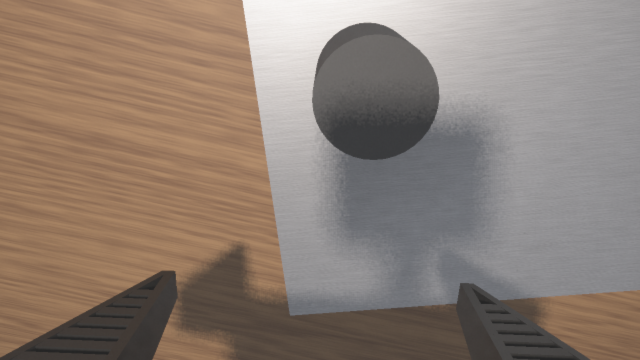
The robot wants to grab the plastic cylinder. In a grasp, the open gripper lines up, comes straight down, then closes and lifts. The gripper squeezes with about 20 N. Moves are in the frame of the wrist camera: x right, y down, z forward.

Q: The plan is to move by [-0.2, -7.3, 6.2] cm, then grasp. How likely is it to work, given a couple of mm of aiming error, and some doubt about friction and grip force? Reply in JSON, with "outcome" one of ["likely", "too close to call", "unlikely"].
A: {"outcome": "unlikely"}

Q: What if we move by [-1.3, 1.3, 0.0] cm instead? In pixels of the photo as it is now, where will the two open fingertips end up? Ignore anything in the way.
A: [134, 326] and [415, 338]

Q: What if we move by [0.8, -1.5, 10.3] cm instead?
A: [251, 212] and [418, 219]

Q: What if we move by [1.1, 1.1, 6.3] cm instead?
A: [245, 278] and [442, 287]

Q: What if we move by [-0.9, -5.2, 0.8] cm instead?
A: [153, 112] and [421, 122]

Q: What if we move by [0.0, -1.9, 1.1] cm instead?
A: [186, 218] and [448, 229]

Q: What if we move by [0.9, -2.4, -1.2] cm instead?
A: [196, 206] and [502, 219]
